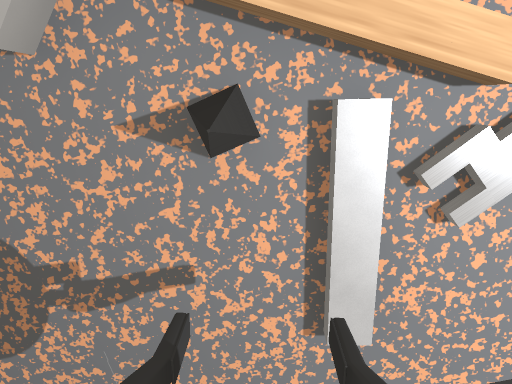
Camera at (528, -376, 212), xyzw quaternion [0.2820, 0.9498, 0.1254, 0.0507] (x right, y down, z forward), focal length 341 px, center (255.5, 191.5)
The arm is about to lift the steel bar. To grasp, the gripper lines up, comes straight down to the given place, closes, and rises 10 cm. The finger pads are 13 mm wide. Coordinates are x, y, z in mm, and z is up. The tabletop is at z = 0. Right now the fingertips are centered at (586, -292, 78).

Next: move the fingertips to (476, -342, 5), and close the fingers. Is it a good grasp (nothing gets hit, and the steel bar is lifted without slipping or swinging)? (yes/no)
no

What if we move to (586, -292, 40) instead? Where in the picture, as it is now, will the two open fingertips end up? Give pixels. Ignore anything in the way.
(204, 282) and (317, 285)

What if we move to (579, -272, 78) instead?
(226, 349) and (363, 354)
